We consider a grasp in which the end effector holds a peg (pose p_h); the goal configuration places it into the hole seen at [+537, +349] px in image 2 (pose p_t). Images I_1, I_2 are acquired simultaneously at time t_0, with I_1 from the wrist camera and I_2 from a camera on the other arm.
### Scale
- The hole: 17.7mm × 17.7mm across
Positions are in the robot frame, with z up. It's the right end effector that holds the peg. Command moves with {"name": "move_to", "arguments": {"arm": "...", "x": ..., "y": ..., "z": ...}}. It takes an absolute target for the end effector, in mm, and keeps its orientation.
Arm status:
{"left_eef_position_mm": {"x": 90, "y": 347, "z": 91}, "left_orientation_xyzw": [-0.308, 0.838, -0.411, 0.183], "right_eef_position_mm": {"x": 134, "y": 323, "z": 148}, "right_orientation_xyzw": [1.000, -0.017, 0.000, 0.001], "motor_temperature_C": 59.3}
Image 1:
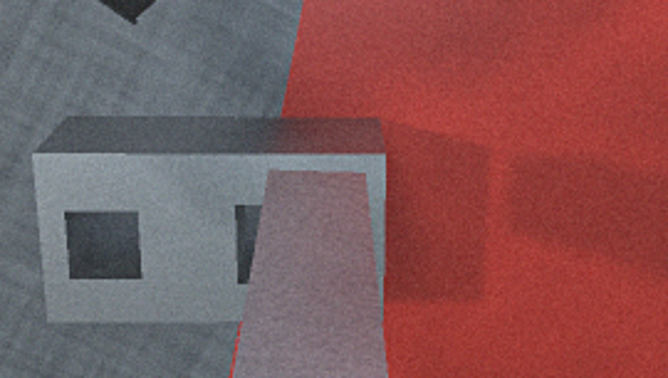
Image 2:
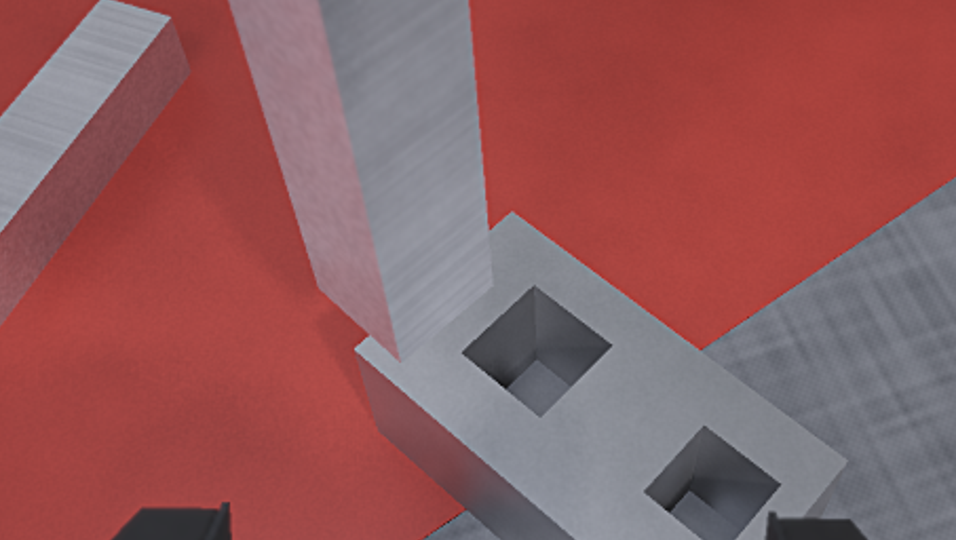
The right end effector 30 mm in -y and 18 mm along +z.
{"name": "move_to", "arguments": {"arm": "right", "x": 134, "y": 293, "z": 166}}

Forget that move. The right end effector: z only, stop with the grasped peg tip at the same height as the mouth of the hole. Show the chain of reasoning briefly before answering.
Now at {"x": 134, "y": 323, "z": 148}
Move by {"x": 0, "y": 0, "z": -30}
x: 134 + 0 = 134
y: 323 + 0 = 323
z: 148 - 30 = 118
Final answer: {"name": "move_to", "arguments": {"arm": "right", "x": 134, "y": 323, "z": 118}}
